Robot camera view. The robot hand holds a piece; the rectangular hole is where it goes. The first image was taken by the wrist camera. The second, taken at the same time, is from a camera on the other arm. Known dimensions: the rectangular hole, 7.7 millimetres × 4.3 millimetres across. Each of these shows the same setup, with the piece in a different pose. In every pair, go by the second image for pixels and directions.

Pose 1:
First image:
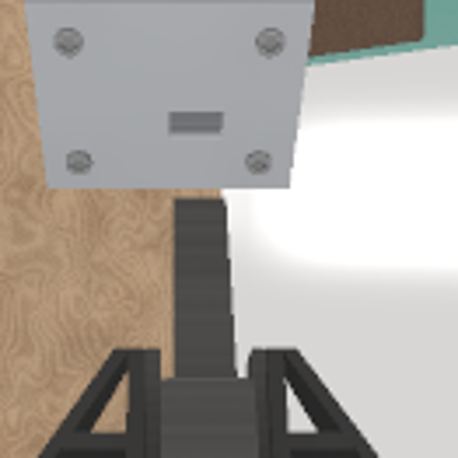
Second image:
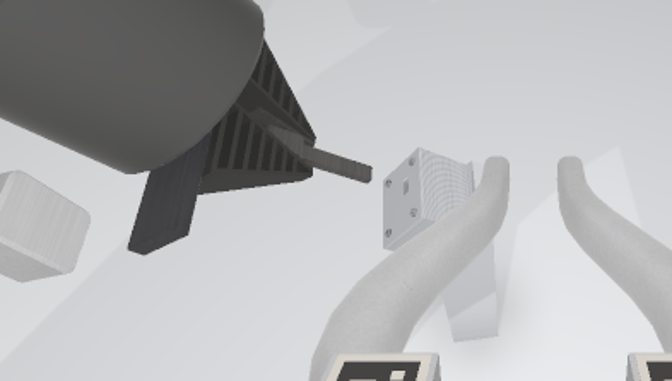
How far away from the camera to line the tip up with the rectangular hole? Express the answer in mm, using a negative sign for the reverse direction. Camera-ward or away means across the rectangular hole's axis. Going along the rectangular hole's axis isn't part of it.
0.0

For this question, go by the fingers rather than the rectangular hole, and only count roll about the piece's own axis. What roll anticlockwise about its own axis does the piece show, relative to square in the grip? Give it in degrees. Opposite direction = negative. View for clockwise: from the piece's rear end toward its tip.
0.0

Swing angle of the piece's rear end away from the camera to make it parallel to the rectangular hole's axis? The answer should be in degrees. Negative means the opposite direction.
0.0

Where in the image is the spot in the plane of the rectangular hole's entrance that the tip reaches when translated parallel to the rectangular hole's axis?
[405, 186]

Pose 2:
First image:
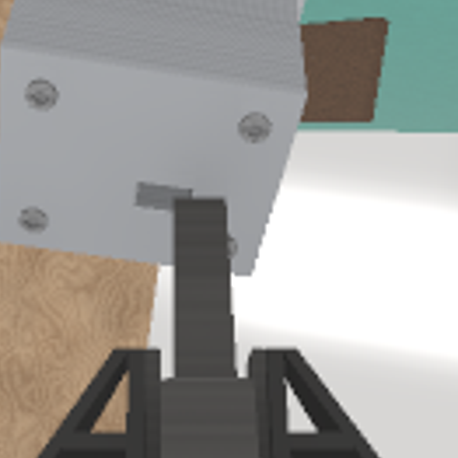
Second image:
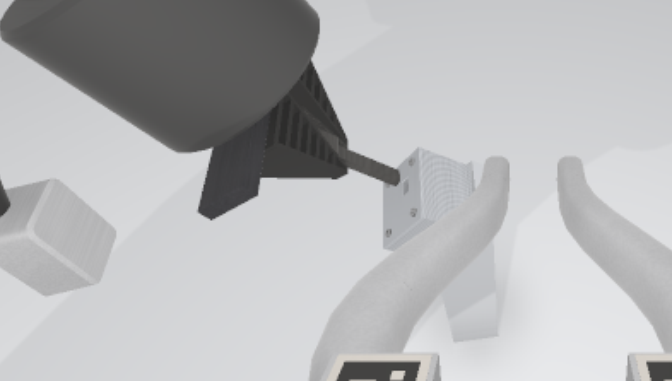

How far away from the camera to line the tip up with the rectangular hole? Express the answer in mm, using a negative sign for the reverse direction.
-4.4

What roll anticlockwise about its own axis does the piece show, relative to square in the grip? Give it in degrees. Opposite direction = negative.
0.0

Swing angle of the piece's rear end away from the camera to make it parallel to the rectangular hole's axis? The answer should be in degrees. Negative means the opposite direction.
0.0

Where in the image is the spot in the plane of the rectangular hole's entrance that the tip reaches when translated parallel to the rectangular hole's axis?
[402, 180]

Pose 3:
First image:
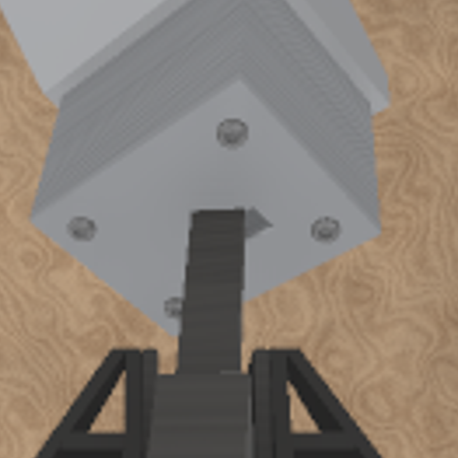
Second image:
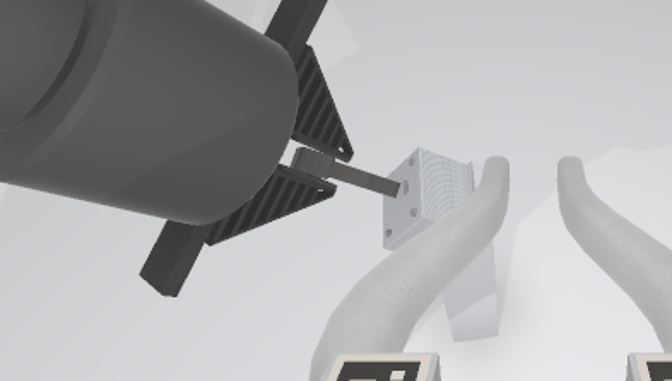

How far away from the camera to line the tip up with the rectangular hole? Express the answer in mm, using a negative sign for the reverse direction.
-3.4

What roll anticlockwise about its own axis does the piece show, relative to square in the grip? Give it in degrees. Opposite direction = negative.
6.9

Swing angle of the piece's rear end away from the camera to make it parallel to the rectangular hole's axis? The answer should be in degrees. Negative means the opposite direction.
-4.7

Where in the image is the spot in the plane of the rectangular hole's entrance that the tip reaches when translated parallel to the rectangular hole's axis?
[400, 191]

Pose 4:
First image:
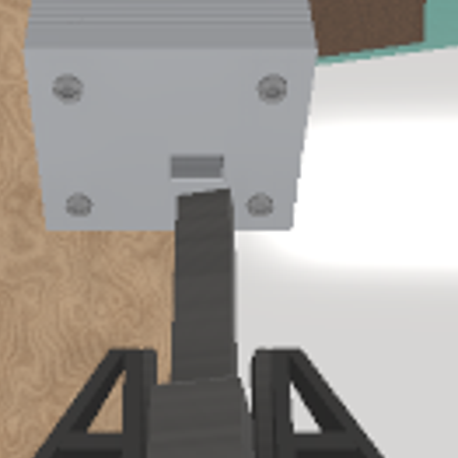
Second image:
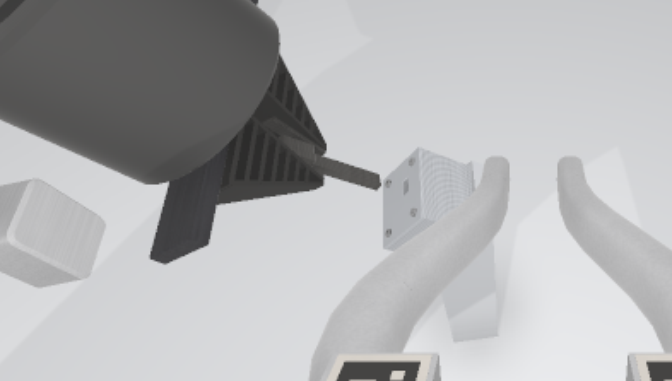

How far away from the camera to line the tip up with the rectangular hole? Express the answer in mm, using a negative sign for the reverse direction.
-3.8

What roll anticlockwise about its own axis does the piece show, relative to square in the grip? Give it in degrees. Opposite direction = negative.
13.1

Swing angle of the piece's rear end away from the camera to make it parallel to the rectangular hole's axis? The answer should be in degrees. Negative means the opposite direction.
3.0

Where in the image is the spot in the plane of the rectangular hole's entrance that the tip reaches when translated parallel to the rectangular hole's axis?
[400, 189]
